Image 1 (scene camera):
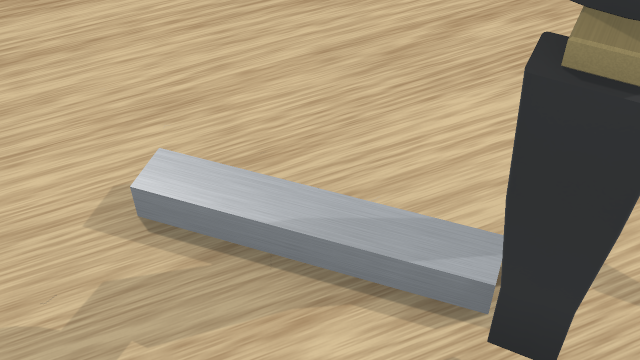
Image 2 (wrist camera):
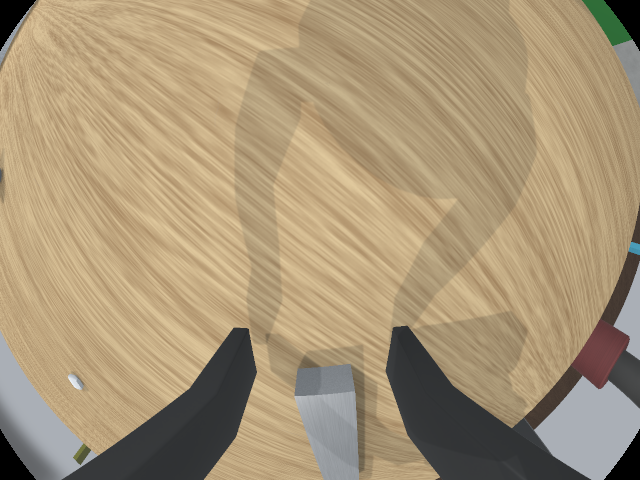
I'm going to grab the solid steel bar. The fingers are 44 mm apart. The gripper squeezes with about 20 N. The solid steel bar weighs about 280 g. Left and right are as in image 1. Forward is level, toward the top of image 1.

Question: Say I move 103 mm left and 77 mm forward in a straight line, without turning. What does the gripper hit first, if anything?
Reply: The solid steel bar
